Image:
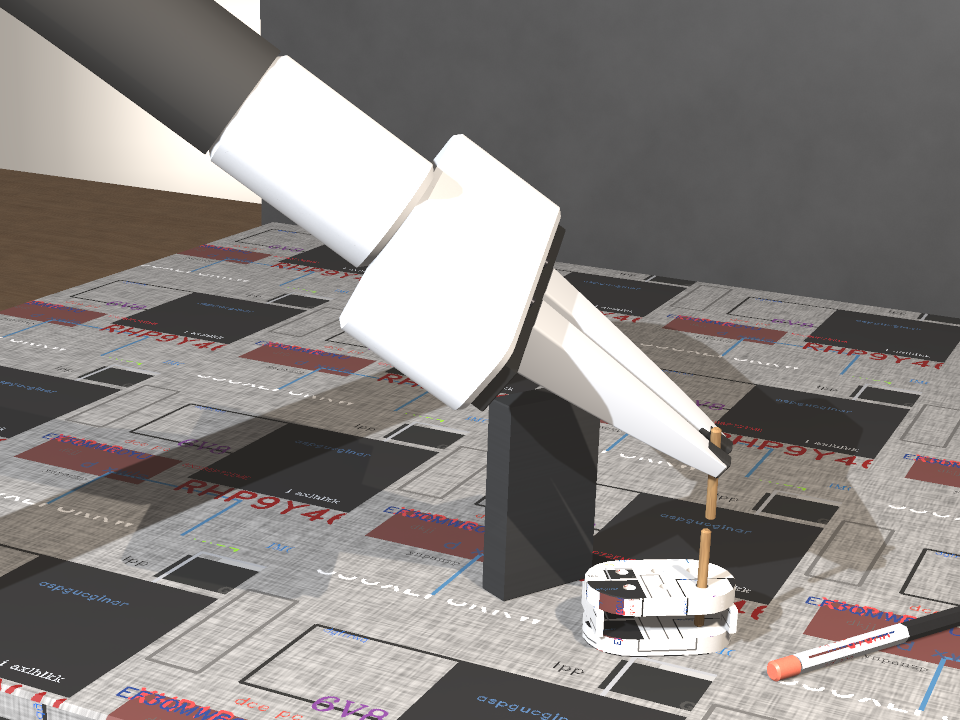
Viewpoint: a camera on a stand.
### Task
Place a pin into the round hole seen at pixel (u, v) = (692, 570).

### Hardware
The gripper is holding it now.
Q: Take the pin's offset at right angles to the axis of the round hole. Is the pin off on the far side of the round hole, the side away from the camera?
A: No
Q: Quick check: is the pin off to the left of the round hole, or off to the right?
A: It's off to the right.
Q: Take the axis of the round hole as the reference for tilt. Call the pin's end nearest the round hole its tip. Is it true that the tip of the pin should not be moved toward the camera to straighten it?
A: No
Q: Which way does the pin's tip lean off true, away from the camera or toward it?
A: Away
